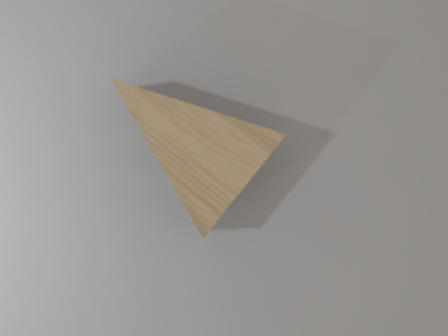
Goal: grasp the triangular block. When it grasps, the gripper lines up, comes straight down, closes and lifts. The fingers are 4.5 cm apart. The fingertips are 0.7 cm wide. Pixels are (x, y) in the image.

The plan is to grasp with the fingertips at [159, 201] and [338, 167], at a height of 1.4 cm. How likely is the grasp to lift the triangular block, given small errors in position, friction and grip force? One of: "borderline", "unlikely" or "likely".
borderline
